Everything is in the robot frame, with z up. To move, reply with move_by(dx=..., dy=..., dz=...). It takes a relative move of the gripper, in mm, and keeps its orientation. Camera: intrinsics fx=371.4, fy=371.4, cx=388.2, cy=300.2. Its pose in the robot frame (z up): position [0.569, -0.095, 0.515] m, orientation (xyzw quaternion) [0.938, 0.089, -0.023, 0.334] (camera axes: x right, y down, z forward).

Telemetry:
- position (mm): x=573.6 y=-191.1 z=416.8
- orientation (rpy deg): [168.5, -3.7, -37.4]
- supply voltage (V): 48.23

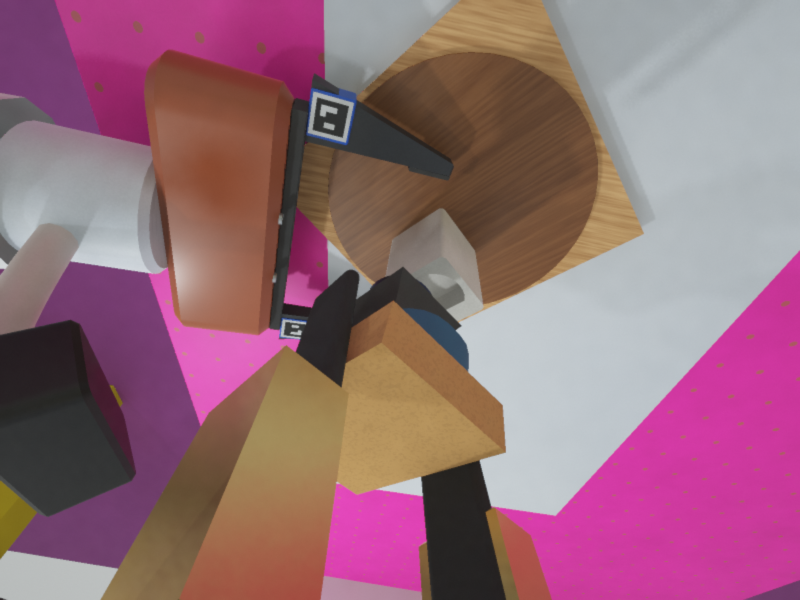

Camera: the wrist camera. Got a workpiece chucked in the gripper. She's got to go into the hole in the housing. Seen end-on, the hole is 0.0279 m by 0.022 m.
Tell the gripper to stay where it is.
move_by(dx=0.0, dy=0.0, dz=0.0)
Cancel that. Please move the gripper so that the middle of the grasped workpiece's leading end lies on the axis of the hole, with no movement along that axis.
move_by(dx=14.3, dy=-5.9, dz=0.0)
